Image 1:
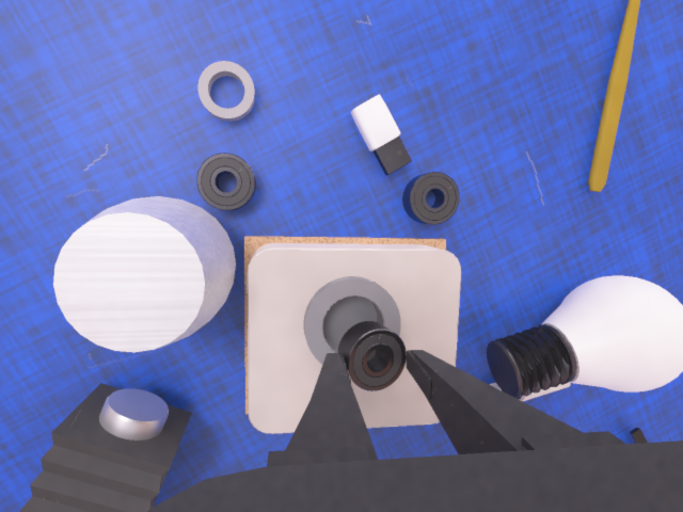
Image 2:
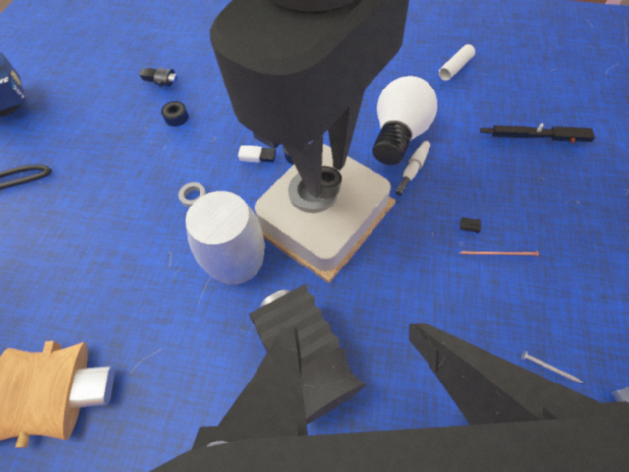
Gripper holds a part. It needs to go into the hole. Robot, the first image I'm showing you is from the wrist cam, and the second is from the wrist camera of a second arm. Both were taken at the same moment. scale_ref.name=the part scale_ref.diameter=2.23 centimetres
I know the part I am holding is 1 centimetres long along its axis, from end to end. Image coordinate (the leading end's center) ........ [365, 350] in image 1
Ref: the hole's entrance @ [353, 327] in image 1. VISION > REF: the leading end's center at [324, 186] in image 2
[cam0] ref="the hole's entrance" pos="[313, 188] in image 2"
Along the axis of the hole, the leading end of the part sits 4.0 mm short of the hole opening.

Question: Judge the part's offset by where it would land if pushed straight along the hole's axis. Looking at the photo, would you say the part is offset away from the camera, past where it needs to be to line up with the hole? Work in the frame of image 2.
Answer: No

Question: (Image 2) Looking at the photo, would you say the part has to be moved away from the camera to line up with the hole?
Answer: Yes

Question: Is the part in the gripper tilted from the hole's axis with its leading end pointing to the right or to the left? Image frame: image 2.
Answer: Left

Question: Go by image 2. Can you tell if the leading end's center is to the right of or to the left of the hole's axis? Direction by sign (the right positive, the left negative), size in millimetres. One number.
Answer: 8.5

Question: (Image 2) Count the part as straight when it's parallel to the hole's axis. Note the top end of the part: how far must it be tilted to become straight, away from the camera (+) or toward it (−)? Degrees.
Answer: -8.6°
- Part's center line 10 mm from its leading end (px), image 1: [377, 360]
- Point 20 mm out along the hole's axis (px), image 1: [365, 344]
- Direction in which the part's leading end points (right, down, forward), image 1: [-0.34, -0.14, 0.93]
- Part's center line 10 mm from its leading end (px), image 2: [326, 176]
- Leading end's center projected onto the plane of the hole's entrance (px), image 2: [324, 190]
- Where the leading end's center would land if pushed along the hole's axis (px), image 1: [363, 346]
